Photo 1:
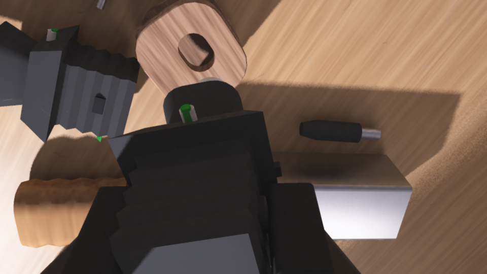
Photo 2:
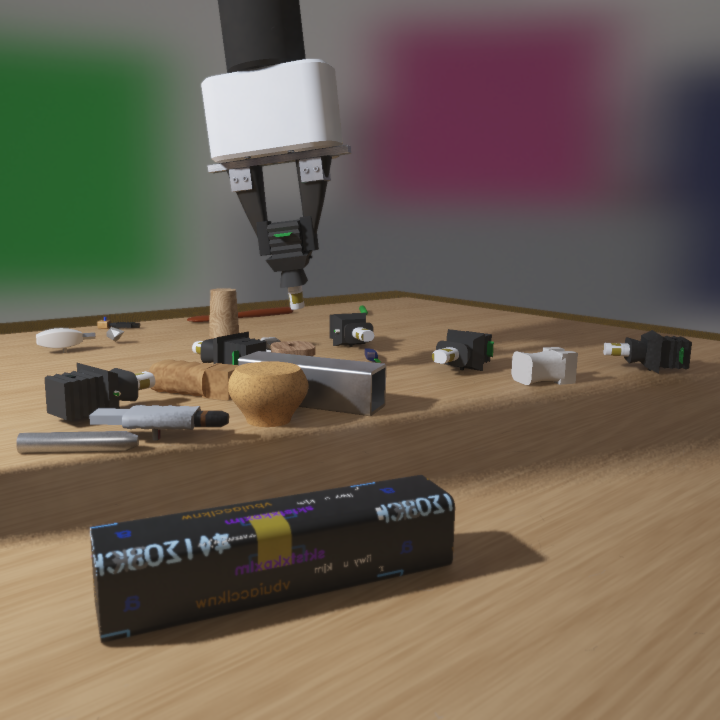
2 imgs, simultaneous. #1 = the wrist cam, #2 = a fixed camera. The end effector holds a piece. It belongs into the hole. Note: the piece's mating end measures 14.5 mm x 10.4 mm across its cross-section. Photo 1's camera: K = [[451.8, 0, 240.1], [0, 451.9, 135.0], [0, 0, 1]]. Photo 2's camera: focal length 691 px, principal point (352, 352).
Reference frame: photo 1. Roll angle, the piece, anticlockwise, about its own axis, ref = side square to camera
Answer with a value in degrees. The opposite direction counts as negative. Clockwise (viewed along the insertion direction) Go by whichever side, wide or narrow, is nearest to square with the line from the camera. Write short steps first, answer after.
Across its leading end, its midline runs from (197, 100) to (229, 94)
Square to the camera, that would run from (196, 96) to (229, 99)
So it's rolled about 18° anticlockwise
=> +18
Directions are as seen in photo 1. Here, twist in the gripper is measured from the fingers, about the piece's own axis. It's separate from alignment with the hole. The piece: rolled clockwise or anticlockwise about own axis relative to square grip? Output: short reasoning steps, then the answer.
Across its leading end, its midline runs from (197, 100) to (229, 94)
Square in the fingers, that would run from (196, 97) to (230, 97)
So it's rolled about 11° anticlockwise
=> Anticlockwise
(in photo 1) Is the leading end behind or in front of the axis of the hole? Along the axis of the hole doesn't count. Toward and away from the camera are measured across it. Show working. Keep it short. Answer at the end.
Photo 1: leading end at (213, 97), hole at (196, 52)
Photo 2: leading end at (297, 307), hole at (295, 345)
Let g be the gap along the axis, d the offset away from photo 1's camera, and s the offset to the right in photo 1
s ≈ 2.9 mm
In photo 1 it looks 13.5 mm out along the axis: 0.32 g + 0.95 d - 0.03 s = 13.5
In photo 2 it looks 29.5 mm out along the axis: 0.98 g - 0.18 d - 0.05 s = 29.5
Solving: g = 31.0 mm, d = 3.9 mm
=> Behind
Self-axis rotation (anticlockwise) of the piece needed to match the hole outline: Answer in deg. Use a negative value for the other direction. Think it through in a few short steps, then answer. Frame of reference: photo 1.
Across its leading end, its midline runs from (197, 100) to (229, 94)
Matched to the hole, that would run from (199, 105) to (227, 89)
So it's rolled about 20° clockwise
=> +20
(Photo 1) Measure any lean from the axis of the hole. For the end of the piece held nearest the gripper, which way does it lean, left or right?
left
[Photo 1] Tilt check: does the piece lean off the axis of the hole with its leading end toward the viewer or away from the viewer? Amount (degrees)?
Toward, 5°
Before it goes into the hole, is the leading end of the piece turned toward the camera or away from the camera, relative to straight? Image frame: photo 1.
toward
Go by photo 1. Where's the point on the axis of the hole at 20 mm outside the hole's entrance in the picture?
(199, 73)
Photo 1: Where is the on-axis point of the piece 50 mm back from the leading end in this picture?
(203, 218)
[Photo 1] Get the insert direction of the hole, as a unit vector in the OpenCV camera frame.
[-0.13, -0.48, 0.87]
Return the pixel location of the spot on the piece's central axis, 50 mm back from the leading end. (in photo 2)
(288, 244)
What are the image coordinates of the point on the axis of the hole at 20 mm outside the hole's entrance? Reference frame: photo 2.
(295, 320)
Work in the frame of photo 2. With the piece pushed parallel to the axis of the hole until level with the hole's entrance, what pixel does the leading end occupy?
(297, 346)
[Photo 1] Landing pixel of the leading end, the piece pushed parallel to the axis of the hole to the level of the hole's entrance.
(206, 62)
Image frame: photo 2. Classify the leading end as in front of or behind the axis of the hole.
In front
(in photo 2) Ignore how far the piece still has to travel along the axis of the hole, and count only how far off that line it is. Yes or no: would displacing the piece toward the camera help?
No
